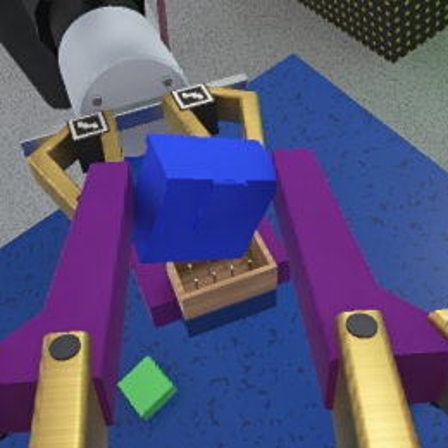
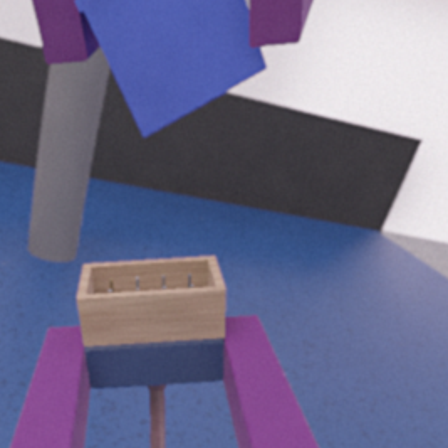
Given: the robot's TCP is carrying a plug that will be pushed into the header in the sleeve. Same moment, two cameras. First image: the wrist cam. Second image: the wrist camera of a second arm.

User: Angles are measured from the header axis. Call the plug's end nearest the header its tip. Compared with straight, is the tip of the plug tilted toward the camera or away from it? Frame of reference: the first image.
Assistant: The tip is tilted 6° toward the camera.

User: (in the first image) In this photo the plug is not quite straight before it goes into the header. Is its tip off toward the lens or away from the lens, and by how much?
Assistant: Toward the lens, 6°

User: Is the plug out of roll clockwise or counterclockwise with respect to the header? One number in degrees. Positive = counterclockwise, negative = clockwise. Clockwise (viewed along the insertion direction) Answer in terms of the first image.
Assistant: 0

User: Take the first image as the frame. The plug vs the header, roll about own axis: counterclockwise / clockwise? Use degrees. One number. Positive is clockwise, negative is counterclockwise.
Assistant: 0

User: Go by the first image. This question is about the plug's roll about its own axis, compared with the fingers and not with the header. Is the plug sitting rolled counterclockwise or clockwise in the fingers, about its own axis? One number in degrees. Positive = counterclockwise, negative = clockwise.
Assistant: 18

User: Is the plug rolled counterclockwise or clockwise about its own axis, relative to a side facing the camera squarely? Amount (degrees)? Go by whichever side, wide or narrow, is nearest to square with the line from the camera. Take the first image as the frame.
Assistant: counterclockwise, 34°

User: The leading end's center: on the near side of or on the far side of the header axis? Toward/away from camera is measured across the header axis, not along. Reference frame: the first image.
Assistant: near side

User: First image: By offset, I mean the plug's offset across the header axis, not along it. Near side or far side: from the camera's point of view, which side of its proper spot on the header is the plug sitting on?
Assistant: Near side
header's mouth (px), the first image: (219, 260)
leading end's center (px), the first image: (183, 240)
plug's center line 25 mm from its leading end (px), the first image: (215, 161)
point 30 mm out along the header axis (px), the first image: (212, 194)
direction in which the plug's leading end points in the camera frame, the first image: [-0.31, 0.73, 0.61]
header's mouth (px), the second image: (150, 276)
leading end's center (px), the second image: (200, 99)
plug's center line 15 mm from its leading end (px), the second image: (169, 23)
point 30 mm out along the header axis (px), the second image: (141, 129)
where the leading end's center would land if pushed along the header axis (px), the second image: (201, 249)
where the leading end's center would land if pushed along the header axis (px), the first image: (195, 310)

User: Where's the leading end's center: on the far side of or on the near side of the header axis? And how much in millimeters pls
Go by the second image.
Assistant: far side, 14.9 mm

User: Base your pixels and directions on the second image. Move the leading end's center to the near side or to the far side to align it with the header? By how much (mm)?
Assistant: near side, 14.9 mm

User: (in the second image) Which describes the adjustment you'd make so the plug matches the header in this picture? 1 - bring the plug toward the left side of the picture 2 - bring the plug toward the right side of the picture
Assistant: 1

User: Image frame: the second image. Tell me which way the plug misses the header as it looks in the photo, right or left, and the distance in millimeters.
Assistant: Right, 12.1 millimeters
